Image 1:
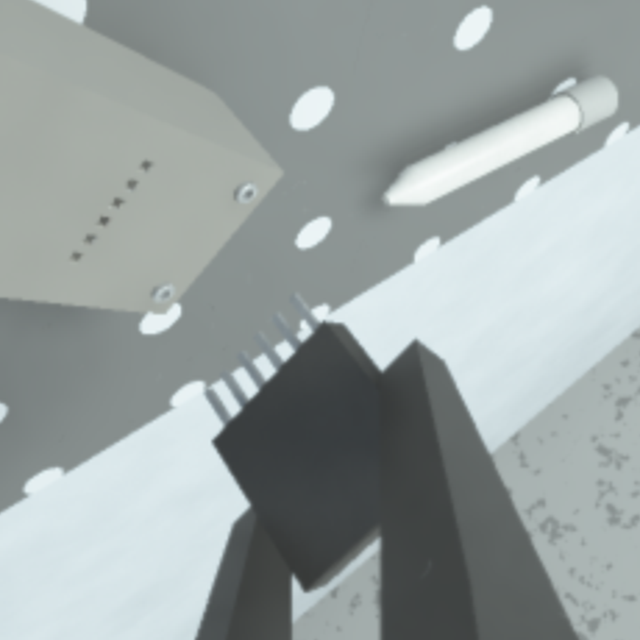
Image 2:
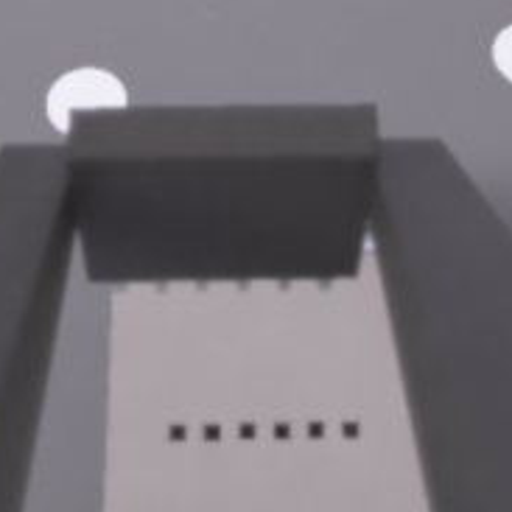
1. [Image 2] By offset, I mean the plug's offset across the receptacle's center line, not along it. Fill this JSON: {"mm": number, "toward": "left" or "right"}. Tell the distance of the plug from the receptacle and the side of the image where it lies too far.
{"mm": 4.2, "toward": "left"}
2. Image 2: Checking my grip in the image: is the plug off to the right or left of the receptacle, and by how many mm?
Left, 4.2 mm
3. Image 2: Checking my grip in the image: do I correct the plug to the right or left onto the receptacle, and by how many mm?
Right, 4.2 mm
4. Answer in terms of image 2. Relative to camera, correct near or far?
Near
